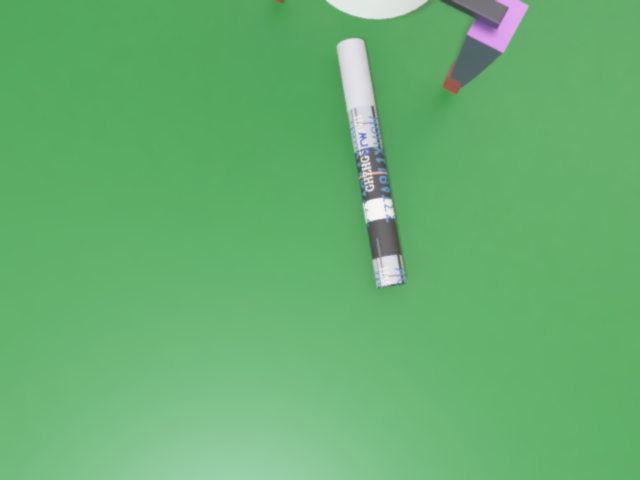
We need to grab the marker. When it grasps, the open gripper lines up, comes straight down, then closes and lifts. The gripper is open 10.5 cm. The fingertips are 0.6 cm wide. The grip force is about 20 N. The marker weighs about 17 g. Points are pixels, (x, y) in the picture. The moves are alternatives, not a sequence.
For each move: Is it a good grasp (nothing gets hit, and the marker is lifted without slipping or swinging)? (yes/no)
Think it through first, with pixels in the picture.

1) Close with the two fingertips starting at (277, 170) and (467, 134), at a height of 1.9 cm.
Way in: clear.
Between the pads: nothing. They close 0.3 cm short of it.
Answer: no

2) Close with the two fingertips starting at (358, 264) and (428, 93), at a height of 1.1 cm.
Way in: clear.
The fingers overlap it by 0.5 cm from their tips.
They meet a corner or a slope.
That's too steep for friction to hold.
Answer: no
